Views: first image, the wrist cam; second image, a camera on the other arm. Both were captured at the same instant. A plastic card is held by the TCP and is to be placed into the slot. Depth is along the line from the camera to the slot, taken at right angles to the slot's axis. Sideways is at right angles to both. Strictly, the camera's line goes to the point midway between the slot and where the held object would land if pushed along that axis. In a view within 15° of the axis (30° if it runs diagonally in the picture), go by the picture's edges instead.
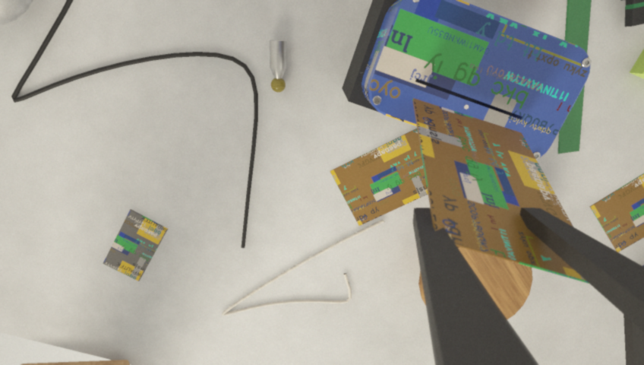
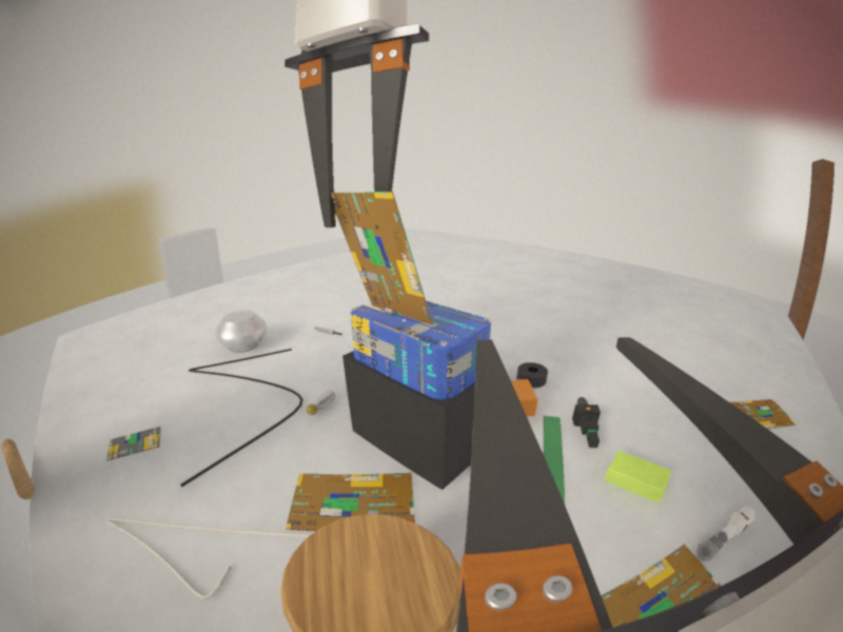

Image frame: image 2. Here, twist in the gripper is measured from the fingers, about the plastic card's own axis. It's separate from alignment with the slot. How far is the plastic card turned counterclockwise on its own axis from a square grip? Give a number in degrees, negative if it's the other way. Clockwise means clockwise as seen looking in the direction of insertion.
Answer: -16

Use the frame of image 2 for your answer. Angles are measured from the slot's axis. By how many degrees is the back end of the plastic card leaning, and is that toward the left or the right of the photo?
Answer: 14°, toward the left.

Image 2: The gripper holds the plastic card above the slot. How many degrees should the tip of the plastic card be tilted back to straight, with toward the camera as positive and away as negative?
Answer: +15°

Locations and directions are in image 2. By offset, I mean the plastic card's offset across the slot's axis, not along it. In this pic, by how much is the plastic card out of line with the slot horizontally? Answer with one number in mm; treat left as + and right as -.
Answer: +5 mm

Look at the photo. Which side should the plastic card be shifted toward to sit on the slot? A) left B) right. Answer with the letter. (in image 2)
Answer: B

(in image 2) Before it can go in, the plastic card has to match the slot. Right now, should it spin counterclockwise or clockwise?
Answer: clockwise

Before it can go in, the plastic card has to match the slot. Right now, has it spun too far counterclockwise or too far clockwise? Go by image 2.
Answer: counterclockwise

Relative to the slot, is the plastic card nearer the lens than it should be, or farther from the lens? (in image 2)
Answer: Nearer

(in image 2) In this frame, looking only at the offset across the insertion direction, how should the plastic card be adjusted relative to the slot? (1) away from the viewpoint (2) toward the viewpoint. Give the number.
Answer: 1
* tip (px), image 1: [467, 116]
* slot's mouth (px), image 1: [469, 99]
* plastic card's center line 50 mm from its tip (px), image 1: [493, 185]
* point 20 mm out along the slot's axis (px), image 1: [486, 105]
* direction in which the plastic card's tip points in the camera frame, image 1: [0.10, -0.63, 0.77]
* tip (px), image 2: [400, 314]
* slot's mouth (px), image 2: [408, 319]
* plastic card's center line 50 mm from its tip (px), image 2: [376, 248]
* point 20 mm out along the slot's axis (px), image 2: [407, 290]
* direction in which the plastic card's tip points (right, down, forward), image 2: [0.24, 0.76, 0.60]
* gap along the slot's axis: 5 mm
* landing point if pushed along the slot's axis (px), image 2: [400, 322]
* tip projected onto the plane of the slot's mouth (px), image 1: [463, 114]
